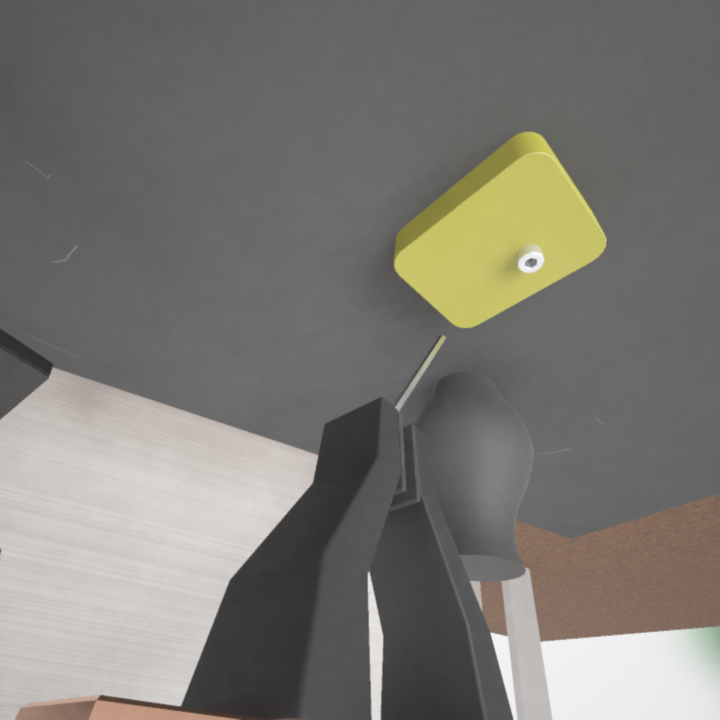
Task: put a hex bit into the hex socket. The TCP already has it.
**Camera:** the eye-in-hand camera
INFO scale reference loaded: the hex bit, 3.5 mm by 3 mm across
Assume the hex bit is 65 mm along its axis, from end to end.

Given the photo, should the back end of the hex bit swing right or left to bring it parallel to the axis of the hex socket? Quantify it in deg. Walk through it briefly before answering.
Tip at (442, 338)
30 mm back along its center line: (410, 387)
If it were straight, that would be at (445, 397)
The difference has a component of 32.3 px left
At about 2.76 px/mm, that's 32.3 / 2.76 = 11.7 mm
Its back end leans asin(11.7 / 30) = 23° that way, so its tip points right
Final answer: right, 23°
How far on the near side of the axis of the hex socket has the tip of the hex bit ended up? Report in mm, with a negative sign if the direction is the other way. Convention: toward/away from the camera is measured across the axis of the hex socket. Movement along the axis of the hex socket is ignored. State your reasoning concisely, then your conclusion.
Tip at (442, 338), hex socket at (531, 263)
Gap along the axis ≈ 4.2 mm
Pushed straight in, it lands at (442, 330)
Its miss has a component of 50.6 px to the far side
Scale that way ≈ 2.01 px/mm
Offset = 50.6 / 2.01 = 25.2 mm
Final answer: -25.2
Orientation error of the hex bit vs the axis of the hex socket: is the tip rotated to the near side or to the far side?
far side
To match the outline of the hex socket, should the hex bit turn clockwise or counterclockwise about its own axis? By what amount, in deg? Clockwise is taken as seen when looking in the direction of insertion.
Hard to tell from this view: probably between 6° clockwise and 23° counterclockwise. I'd look again from closer, or from another side.
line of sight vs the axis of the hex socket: 37°
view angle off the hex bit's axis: 45°
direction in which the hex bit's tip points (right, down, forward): [0.51, -0.63, 0.58]
